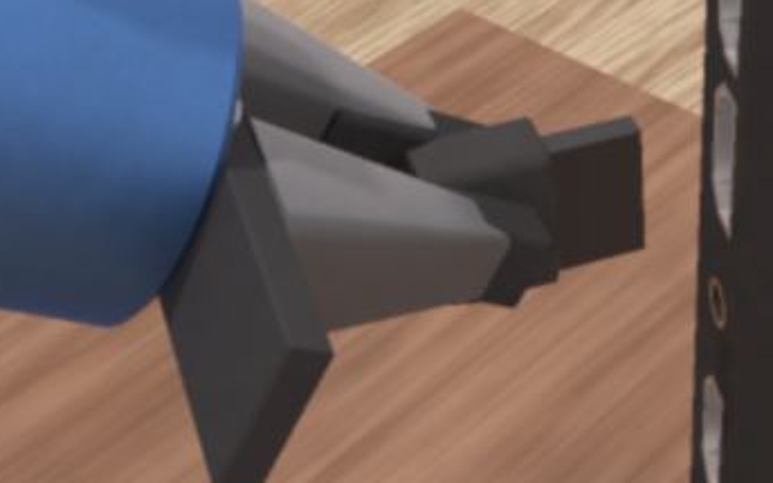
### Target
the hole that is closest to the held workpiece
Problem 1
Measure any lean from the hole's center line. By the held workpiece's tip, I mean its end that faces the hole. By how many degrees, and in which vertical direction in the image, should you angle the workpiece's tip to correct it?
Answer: 5° down
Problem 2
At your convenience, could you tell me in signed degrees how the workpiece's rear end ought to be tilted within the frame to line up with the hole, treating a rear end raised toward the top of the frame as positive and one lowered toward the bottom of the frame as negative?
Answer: +5°
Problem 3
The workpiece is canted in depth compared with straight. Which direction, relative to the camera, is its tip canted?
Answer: Away from the camera
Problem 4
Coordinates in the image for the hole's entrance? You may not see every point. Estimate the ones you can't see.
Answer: (723, 154)
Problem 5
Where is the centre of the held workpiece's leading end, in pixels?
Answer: (635, 177)
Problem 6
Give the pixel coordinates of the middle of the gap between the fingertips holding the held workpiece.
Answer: (500, 214)
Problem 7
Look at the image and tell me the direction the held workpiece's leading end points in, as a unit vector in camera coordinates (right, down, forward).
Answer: [0.93, -0.23, 0.29]
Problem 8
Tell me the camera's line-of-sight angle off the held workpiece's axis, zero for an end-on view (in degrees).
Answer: 75°
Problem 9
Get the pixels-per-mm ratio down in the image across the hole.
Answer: 6.2
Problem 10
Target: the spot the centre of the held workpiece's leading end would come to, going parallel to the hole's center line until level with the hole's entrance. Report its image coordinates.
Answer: (723, 164)
